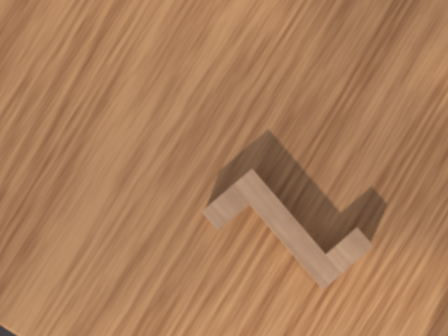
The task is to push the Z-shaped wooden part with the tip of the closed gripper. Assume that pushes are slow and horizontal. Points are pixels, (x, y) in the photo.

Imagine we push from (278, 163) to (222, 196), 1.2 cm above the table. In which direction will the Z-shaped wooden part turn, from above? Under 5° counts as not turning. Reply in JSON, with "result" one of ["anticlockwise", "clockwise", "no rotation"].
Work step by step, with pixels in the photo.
In the photo, it goes mostly left.
The center of mass is at (287, 229).
The push's line passes above the center of mass.
Pushing left, above the center of mass, turns it counterclockwise.
Answer: {"result": "anticlockwise"}
